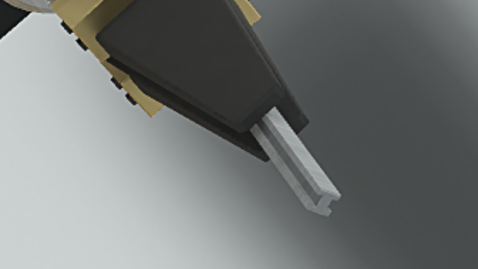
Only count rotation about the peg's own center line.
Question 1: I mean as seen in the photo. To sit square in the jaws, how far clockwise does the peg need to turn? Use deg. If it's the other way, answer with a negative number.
24.9

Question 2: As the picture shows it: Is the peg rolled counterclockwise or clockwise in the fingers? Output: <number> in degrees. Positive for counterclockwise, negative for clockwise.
24.9

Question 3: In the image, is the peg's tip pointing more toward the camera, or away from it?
toward

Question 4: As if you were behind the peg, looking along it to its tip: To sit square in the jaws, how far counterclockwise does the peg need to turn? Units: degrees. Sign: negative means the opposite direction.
24.9
